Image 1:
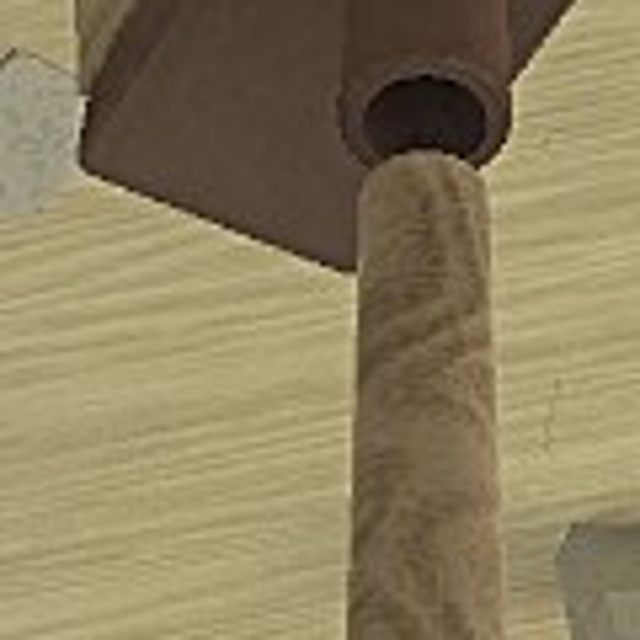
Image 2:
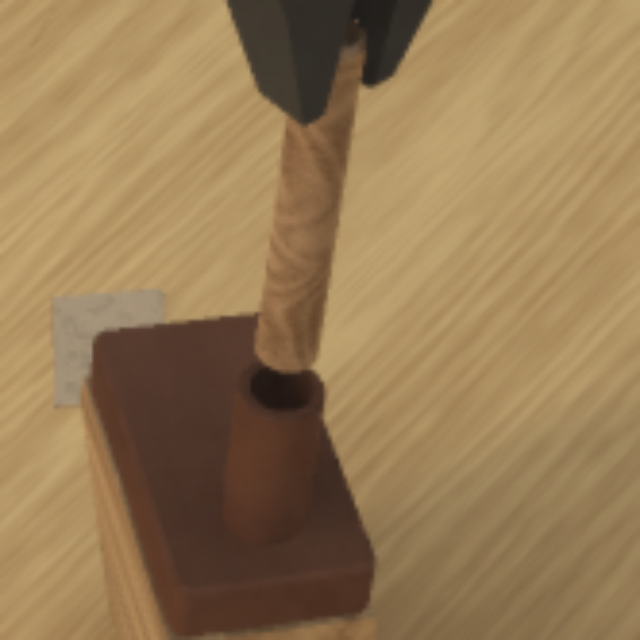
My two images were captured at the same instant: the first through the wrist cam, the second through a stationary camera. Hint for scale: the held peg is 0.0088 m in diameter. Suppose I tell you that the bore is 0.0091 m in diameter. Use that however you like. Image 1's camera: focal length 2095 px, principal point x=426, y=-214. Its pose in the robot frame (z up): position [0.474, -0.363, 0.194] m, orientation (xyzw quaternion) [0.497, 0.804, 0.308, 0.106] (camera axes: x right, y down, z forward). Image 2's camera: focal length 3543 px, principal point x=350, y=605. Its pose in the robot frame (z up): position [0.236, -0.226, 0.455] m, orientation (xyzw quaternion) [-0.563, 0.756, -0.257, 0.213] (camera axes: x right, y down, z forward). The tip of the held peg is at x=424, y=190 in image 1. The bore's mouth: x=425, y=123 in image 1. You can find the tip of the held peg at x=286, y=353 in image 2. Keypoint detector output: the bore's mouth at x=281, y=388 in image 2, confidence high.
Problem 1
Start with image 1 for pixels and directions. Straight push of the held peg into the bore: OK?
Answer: Yes. It's lined up and straight, so push it straight in.
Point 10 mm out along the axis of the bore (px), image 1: x=425, y=224
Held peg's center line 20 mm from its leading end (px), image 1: x=425, y=421
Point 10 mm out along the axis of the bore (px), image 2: x=289, y=337
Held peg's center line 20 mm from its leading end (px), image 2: x=301, y=248
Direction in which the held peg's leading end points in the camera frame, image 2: [-0.12, 0.66, 0.75]
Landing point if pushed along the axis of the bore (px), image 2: x=281, y=387
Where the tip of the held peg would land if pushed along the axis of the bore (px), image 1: x=424, y=124
